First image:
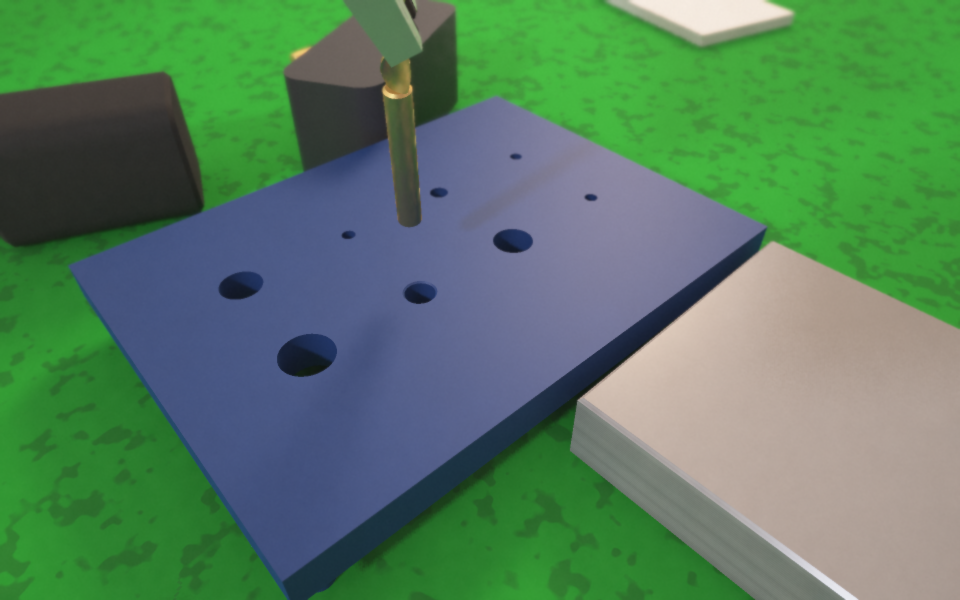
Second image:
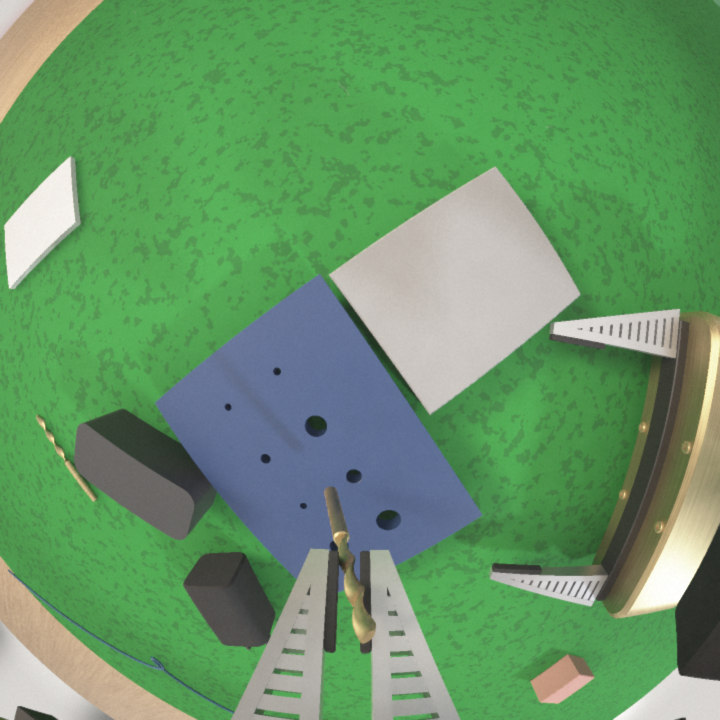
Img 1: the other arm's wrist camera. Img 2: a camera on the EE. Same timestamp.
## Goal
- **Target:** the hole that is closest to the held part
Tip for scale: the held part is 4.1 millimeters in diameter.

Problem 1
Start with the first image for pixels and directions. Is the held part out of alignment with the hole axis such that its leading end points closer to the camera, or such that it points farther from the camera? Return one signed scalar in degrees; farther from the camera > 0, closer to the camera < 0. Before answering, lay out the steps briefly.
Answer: If it were straight, the held part would be seen about 55° from end-on
It's seen about 44° from end-on
Its rear end leans 55 - 44 = 11° closer to the camera, so its leading end points farther from the camera
Answer: +11
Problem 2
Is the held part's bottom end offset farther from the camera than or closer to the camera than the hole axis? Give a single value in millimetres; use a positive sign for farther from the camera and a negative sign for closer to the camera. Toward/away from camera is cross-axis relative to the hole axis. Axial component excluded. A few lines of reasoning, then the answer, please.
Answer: The first image: leading end at (410, 220), hole at (419, 292)
The second image: leading end at (330, 491), hole at (353, 476)
Let g be the gap along the axis, d the offset away from the first image's camera, and s the offset to the right in the first image
s ≈ -0.7 mm
In the first image it looks 12.2 mm out along the axis: 0.75 g + 0.66 d = 12.2
In the second image it looks -7.1 mm across the axis (right is positive): -1.0 d - 0.05 s = -7.1
Solving: g = 10.0 mm, d = 7.1 mm
Answer: +7.1
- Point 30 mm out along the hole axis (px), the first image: (407, 131)
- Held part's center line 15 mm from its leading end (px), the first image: (403, 150)
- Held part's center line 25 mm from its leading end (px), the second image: (341, 536)
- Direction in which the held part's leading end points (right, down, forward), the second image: [-0.18, -0.10, 0.98]
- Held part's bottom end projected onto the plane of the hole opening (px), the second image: (333, 478)
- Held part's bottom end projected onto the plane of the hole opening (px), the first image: (413, 266)
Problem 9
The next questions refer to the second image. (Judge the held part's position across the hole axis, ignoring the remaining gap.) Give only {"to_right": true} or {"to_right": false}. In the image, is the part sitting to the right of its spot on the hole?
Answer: {"to_right": false}
